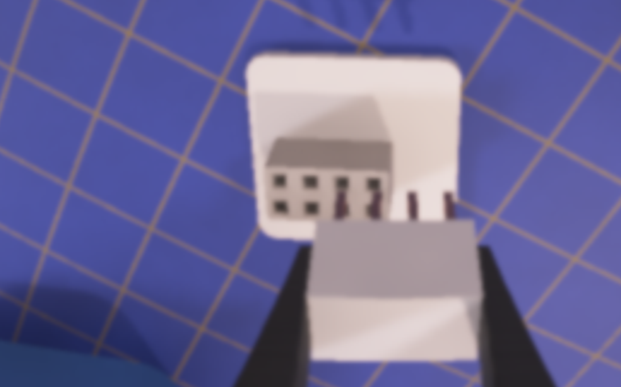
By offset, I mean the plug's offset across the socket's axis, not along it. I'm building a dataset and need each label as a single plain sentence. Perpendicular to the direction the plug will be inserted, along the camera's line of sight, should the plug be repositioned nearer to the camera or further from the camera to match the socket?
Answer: It should be repositioned further from the camera.
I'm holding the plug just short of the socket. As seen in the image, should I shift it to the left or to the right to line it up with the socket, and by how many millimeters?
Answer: To the left, 16.7 mm
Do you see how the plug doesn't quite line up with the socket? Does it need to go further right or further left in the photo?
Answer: It needs to go further left.
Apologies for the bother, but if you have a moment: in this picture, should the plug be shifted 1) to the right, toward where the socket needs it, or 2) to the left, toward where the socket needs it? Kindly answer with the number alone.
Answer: 2
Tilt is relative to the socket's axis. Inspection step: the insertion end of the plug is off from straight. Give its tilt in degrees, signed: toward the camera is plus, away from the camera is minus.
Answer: 3°
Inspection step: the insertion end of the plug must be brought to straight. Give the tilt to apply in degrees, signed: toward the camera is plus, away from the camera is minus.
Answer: -3°
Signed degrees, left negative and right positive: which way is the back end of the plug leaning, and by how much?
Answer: +5°
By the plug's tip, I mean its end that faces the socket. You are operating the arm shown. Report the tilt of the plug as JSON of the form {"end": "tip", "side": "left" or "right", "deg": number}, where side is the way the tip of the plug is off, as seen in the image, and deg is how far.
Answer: {"end": "tip", "side": "left", "deg": 5}
